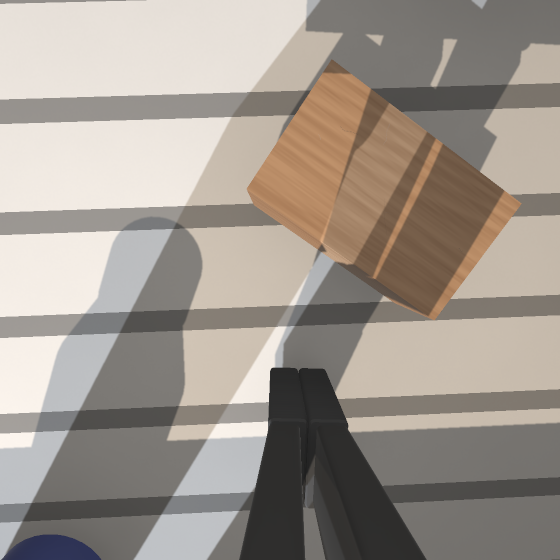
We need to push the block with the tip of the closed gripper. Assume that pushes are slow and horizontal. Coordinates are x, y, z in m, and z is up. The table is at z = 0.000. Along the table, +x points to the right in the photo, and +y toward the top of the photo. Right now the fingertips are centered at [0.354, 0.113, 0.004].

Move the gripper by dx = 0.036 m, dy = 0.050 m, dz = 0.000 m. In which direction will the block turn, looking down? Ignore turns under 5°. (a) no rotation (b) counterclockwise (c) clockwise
b

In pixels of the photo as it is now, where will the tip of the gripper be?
[400, 263]

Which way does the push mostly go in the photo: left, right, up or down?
up
